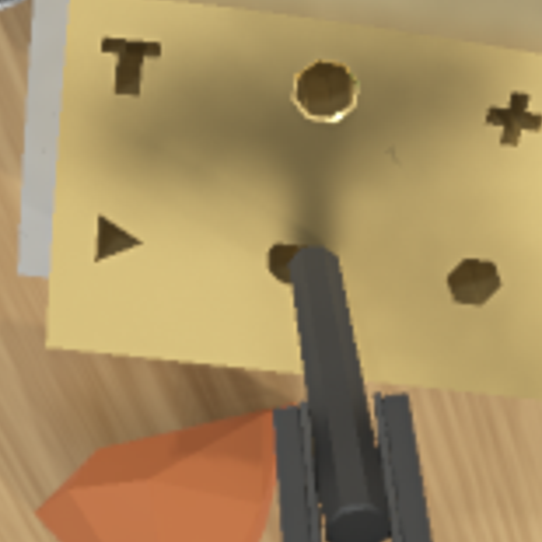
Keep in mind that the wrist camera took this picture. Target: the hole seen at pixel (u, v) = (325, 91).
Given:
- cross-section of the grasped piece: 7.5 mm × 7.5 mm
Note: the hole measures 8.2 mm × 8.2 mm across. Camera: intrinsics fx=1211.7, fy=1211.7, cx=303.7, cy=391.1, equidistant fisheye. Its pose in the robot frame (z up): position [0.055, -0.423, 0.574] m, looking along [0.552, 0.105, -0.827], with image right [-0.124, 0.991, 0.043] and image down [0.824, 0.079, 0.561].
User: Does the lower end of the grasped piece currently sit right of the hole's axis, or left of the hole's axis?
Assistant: left
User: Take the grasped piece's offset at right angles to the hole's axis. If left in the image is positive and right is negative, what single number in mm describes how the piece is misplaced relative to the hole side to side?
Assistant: +5.1 mm
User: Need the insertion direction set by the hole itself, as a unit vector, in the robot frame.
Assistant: [0.00, 0.00, -1.00]
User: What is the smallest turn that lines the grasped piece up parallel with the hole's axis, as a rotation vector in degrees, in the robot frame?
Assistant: [2, -2, 0]
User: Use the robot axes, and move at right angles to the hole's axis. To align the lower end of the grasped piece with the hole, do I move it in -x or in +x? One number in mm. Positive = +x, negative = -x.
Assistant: -27.4
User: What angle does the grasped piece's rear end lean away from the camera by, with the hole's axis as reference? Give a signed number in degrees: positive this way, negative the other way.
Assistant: 2.4
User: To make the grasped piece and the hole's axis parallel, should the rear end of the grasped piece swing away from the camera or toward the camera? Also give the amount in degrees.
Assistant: 2.4° toward
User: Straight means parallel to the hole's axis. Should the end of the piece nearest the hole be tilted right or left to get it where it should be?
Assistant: right
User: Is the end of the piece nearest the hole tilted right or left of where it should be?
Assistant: left
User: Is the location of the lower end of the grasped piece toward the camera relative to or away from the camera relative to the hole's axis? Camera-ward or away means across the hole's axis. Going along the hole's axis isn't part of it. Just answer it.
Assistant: away
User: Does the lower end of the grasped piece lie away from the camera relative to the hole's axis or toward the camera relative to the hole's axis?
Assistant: away
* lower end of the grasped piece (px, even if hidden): (314, 266)
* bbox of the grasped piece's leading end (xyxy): [291, 247, 336, 286]
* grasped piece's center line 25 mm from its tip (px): (330, 361)
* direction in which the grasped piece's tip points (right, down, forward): [-0.08, -0.59, 0.80]
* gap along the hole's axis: 1.8 mm
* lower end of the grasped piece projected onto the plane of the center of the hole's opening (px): (313, 261)
